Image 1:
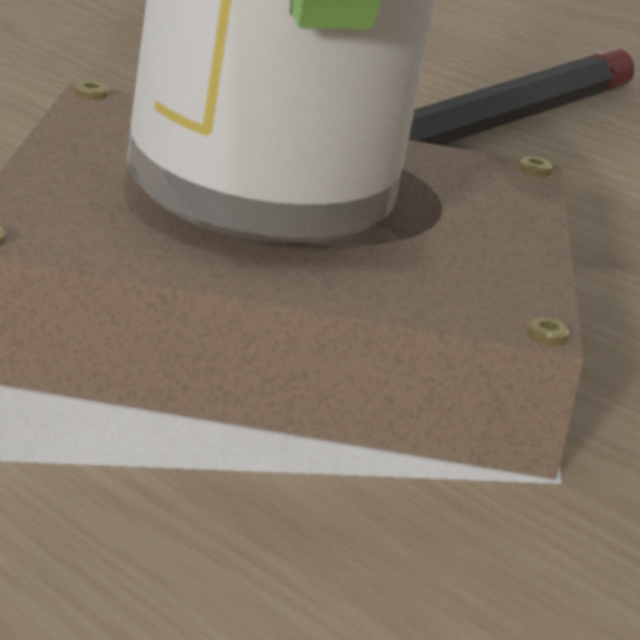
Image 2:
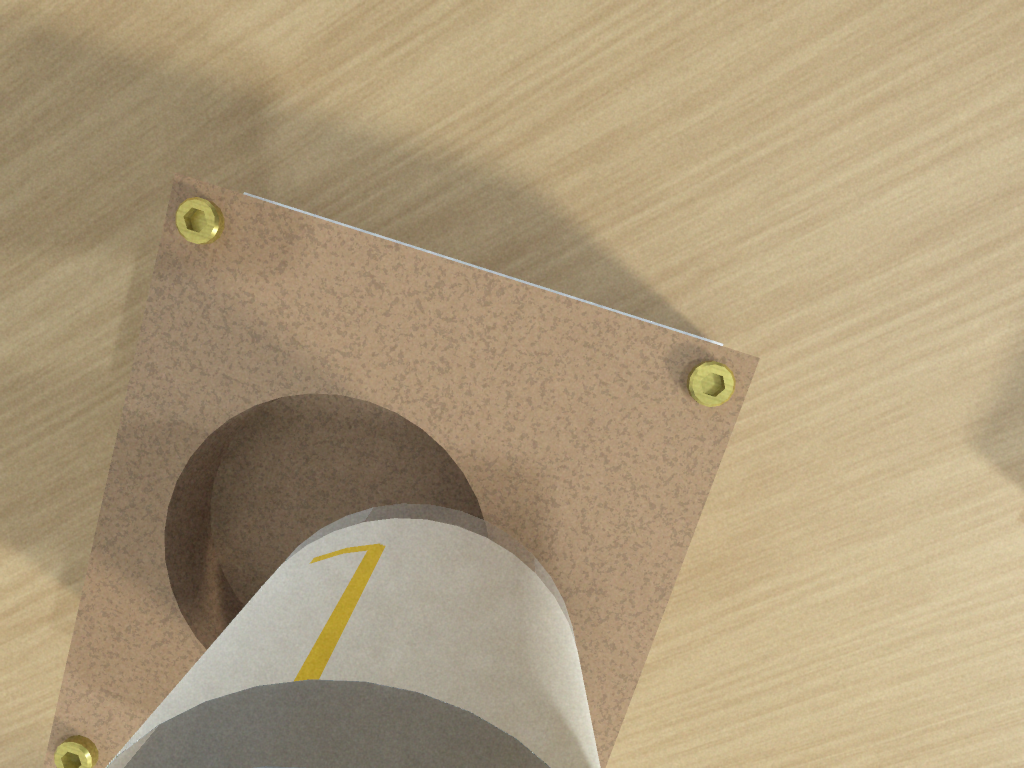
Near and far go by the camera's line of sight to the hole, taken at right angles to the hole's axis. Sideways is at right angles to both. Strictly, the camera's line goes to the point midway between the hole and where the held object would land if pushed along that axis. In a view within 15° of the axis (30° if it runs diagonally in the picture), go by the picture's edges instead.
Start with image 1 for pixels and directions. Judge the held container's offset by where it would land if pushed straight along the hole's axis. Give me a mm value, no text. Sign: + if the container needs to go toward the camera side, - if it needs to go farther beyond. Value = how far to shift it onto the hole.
-17.4

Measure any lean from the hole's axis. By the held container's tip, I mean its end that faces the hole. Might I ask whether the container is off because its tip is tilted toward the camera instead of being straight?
No

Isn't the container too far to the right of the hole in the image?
No

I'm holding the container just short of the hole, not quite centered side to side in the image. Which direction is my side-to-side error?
Leftward.

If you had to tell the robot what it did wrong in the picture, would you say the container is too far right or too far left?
I'd say it's too far left.
